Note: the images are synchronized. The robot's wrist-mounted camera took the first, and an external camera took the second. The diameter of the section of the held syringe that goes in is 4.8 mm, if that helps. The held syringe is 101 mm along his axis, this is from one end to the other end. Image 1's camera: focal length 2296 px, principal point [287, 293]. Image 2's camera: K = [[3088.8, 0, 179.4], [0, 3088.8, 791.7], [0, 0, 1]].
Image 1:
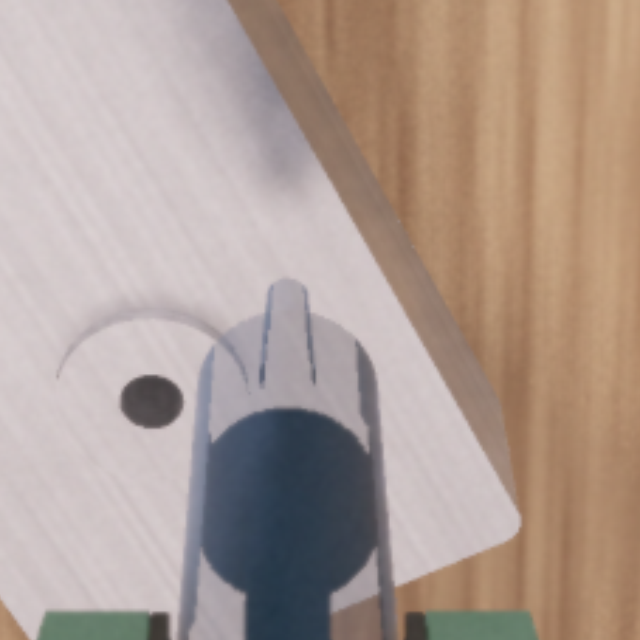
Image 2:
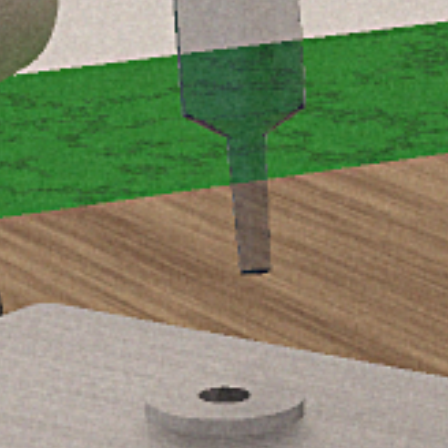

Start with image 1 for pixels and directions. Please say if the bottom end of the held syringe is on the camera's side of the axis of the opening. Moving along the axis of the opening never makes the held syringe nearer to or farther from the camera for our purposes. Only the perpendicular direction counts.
yes
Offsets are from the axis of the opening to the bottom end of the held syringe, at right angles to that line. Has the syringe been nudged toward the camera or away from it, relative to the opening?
Toward it
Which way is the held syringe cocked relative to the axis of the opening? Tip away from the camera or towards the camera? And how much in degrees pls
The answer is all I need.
away, 7°
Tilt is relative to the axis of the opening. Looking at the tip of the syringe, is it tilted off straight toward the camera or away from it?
Away
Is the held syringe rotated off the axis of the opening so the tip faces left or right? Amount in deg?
right, 1°
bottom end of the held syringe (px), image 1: [287, 297]
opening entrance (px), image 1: [151, 401]
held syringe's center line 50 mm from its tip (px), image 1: [287, 586]
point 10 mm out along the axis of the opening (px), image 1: [147, 460]
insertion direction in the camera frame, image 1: [-0.01, -0.51, 0.86]
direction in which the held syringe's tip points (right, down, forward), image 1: [0.00, -0.40, 0.92]
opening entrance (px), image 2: [224, 395]
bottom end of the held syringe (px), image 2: [255, 271]
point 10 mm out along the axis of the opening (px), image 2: [223, 311]
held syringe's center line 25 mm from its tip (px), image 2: [240, 62]
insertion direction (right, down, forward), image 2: [0.02, 0.91, 0.42]
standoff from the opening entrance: 9.0 mm
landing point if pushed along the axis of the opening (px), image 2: [256, 343]
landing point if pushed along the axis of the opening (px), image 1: [286, 248]
